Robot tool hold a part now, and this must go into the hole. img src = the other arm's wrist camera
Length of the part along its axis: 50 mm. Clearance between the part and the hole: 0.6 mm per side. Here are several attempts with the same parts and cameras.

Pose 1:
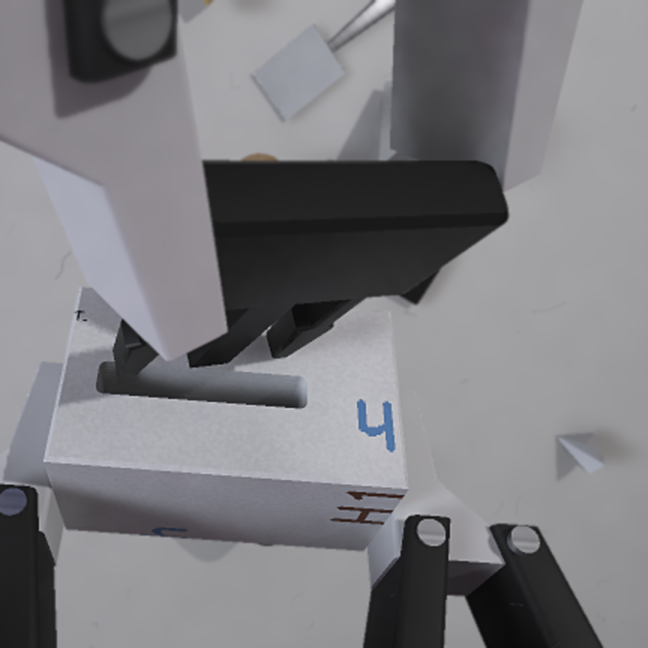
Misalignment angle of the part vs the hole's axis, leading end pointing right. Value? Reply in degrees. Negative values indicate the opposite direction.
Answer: -17
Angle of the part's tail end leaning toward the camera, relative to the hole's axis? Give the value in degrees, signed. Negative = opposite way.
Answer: 12

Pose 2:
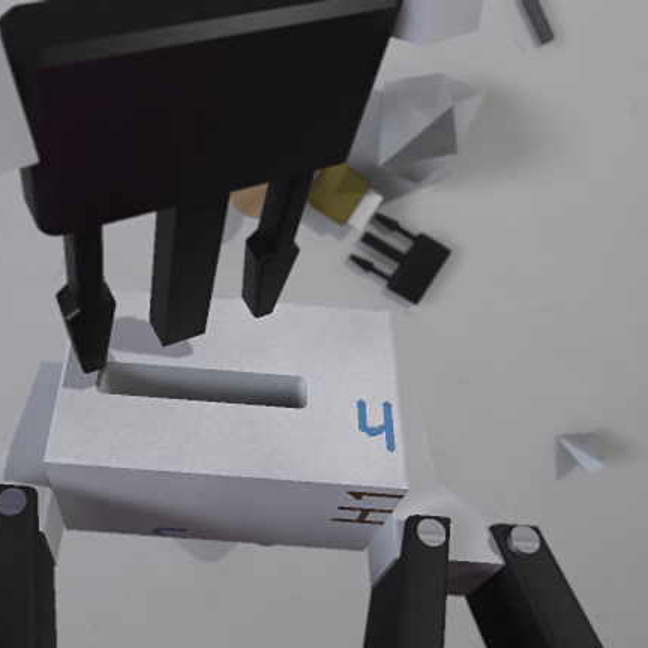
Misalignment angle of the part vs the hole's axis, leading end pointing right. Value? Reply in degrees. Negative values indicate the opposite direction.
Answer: -3
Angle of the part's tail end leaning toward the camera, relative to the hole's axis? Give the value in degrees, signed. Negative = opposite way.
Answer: 0

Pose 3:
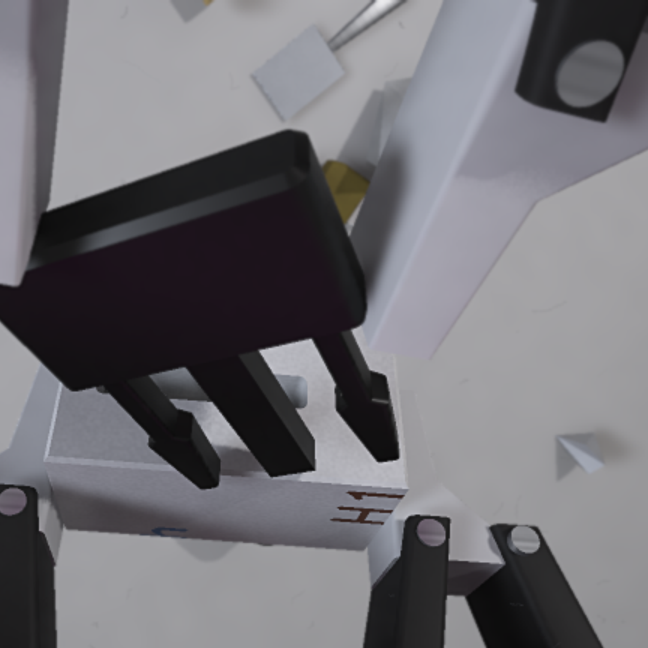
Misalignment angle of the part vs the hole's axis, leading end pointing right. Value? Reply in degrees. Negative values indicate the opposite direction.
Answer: 29
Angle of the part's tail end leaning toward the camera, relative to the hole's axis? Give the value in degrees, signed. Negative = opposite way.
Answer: 0

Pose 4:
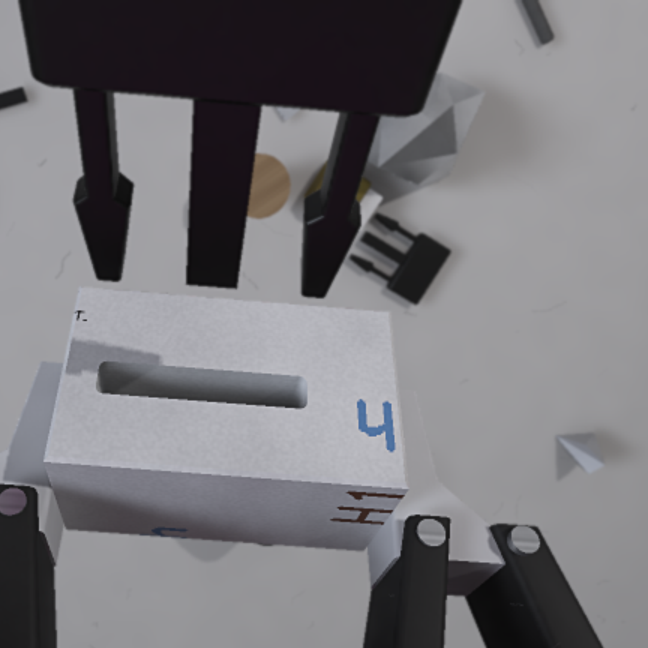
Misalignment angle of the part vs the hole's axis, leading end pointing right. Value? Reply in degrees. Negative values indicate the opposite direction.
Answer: 0
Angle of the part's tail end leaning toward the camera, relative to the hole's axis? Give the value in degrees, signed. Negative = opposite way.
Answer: 0
